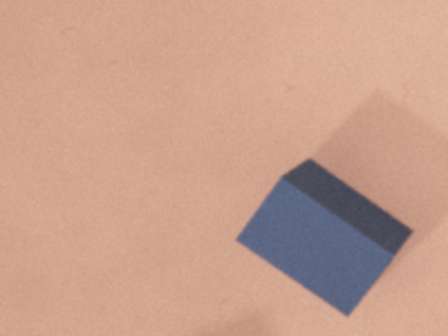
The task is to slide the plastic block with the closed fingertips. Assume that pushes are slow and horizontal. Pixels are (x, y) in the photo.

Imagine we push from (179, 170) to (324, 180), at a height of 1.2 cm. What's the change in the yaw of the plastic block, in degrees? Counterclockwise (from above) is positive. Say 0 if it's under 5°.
-46
